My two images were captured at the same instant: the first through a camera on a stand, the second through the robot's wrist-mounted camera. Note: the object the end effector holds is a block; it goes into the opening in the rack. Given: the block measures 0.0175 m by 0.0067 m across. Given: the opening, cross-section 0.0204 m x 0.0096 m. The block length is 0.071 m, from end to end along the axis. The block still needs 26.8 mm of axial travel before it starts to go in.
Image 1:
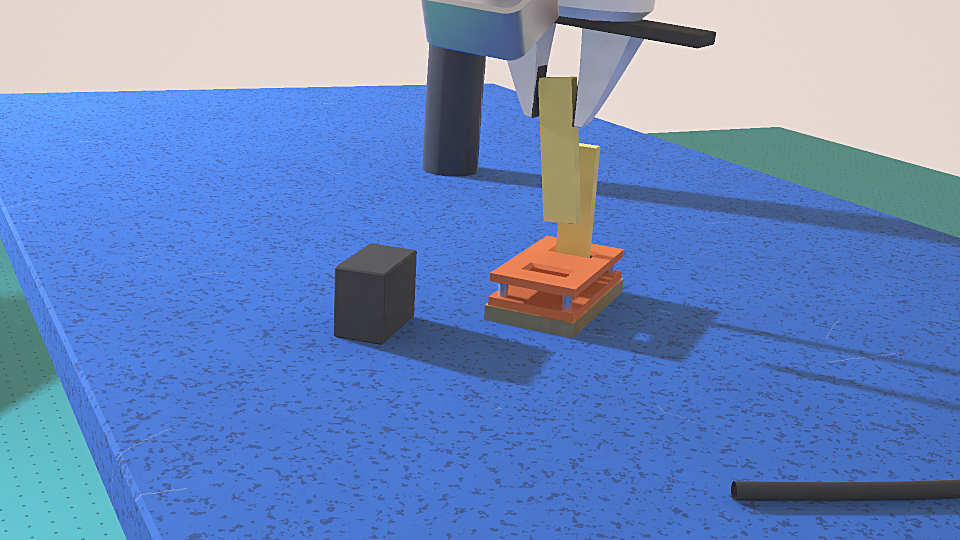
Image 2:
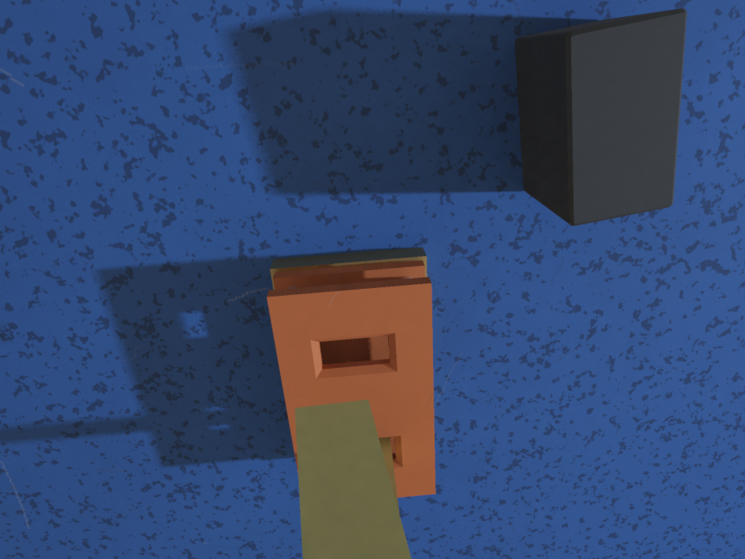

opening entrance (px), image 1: x=548, y=269
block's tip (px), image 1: x=562, y=221
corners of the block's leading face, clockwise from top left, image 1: x=543, y=221, x=548, y=218, x=581, y=220, x=575, y=223
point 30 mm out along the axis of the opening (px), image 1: x=552, y=212
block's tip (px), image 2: x=332, y=414
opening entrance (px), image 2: x=354, y=356
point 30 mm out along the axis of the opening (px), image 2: x=357, y=425
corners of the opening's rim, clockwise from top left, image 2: x=318, y=345, x=388, y=339, x=390, y=366, x=321, y=372
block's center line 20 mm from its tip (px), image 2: x=342, y=477
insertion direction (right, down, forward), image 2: [-0.06, -0.42, 0.91]
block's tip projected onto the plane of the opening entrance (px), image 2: x=334, y=353
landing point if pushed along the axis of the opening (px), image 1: x=557, y=272
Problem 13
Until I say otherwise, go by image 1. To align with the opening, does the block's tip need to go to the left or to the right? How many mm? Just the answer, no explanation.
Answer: 5.0 mm left
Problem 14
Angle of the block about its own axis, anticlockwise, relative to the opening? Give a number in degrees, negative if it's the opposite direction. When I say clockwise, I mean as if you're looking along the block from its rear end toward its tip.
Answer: -4
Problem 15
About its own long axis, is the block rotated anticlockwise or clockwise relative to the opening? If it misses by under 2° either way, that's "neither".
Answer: clockwise
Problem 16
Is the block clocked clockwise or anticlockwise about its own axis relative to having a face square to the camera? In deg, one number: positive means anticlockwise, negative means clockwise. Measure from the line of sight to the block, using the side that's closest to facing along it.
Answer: -24
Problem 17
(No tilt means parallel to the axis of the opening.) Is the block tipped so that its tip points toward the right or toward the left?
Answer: Its tip points toward the right.
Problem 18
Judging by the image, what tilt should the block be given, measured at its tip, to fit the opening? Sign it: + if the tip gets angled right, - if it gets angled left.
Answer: -7°
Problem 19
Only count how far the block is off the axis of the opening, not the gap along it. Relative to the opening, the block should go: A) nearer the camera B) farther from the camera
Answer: B
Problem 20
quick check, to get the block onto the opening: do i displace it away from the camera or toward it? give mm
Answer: away from the camera, 3.3 mm
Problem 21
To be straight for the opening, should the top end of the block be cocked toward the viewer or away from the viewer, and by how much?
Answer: Toward the viewer, 3°
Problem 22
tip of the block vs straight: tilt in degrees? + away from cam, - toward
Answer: -3°
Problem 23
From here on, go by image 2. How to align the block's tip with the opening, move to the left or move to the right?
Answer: right
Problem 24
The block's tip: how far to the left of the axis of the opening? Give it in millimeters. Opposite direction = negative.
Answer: 5.9
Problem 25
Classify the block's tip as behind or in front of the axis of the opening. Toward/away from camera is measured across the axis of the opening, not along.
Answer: in front
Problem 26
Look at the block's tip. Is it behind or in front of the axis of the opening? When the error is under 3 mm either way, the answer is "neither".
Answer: neither
